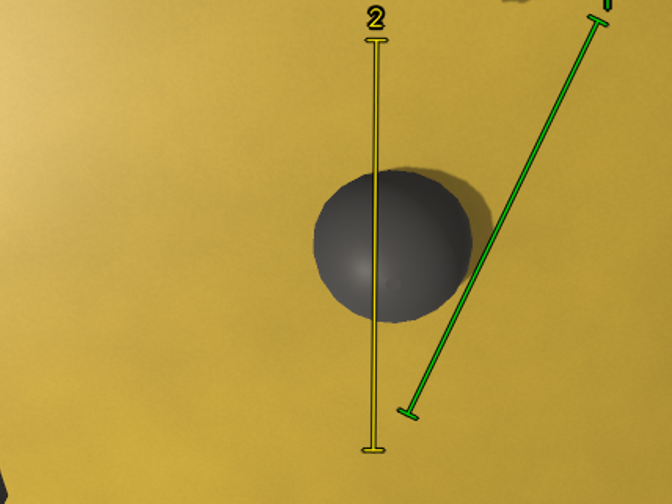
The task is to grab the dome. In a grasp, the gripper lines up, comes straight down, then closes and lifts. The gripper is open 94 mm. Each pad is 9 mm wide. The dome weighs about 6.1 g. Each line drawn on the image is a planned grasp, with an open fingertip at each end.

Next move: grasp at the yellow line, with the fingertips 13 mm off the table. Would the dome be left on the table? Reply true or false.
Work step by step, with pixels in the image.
Open fingertips: [373, 450] and [376, 40]
Way in: clear.
The fingers overlap it by 4 mm from their tips.
They meet a corner or a slope.
That's too steep for friction to hold.
Answer: true
